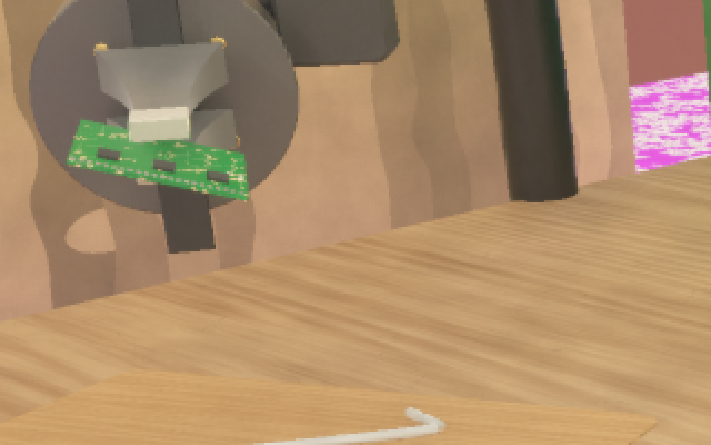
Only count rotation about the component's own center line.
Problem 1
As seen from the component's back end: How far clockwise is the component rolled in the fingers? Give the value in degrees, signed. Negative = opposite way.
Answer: -19

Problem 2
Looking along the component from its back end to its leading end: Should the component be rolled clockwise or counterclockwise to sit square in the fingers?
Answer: Clockwise

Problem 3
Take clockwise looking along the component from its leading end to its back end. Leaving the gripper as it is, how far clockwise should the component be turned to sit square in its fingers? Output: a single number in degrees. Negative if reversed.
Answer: -19

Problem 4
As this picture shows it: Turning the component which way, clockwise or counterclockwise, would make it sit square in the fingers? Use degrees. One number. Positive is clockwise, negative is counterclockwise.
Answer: -19
